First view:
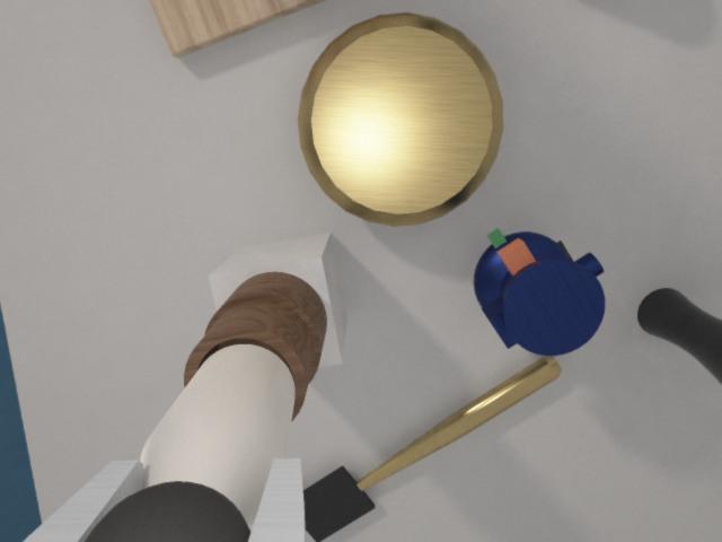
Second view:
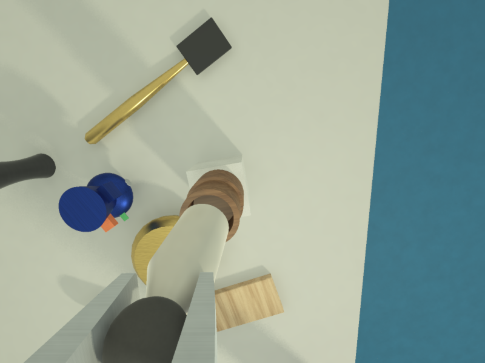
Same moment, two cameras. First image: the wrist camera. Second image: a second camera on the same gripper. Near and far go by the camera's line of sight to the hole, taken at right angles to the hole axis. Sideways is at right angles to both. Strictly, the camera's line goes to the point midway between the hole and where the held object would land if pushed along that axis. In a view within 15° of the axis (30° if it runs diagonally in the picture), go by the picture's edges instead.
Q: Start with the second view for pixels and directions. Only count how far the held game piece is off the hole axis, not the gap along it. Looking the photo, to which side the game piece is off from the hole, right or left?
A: Left
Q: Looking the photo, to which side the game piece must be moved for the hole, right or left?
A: Right
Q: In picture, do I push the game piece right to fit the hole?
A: Yes
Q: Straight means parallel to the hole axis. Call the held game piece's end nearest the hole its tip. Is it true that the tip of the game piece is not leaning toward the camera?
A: No
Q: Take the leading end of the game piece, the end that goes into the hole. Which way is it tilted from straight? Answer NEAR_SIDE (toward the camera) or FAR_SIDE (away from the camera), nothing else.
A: NEAR_SIDE
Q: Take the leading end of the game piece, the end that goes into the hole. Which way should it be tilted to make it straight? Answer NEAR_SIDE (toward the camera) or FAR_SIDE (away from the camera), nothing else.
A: FAR_SIDE
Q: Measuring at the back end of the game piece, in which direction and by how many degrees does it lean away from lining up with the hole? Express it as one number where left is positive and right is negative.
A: +2°
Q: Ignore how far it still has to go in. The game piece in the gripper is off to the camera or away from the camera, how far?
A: Away from the camera, 2.1 mm.
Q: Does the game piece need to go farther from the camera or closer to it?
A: Closer to the camera, by 2.1 mm.
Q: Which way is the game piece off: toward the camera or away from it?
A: Away from the camera, 2.1 mm.
